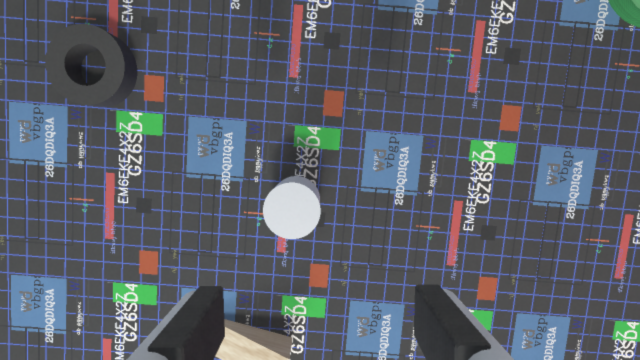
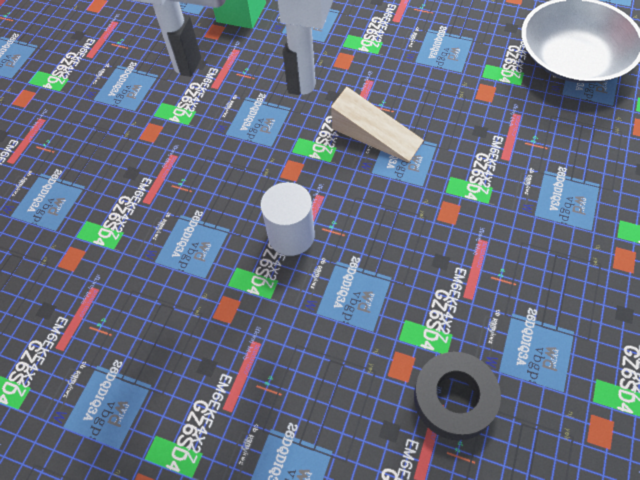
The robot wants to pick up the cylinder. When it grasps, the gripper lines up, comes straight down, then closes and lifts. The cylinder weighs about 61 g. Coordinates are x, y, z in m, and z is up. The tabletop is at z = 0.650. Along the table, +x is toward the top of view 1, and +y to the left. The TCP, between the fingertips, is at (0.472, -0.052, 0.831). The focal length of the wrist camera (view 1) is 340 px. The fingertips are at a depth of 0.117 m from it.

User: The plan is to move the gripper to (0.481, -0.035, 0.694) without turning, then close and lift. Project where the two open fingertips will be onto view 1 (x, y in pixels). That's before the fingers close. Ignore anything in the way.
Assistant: (251, 210) and (339, 210)

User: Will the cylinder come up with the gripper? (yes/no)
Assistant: yes

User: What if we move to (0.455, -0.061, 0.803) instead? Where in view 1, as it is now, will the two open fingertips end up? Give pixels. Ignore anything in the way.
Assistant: (264, 319) and (414, 318)
